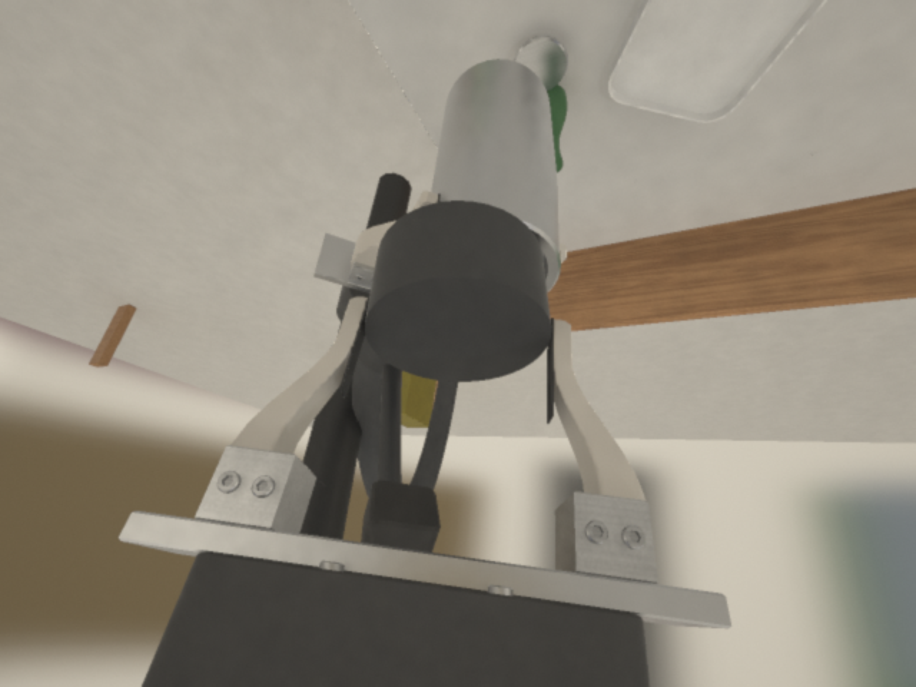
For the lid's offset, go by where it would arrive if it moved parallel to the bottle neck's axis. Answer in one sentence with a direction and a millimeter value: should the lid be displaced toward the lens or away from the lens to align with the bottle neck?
It should be displaced 7.3 mm away from the lens.
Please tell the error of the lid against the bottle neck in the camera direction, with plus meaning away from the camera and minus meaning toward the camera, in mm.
-7.3 mm
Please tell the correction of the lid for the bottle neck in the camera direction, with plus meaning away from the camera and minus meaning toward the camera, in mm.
+7.3 mm
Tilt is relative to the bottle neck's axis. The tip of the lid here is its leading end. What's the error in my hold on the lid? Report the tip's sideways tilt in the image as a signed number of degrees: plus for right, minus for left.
-2.8°
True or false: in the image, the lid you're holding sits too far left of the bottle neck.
True
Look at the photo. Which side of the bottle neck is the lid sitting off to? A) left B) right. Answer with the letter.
A
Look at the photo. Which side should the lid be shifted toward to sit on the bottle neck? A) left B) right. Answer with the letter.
B
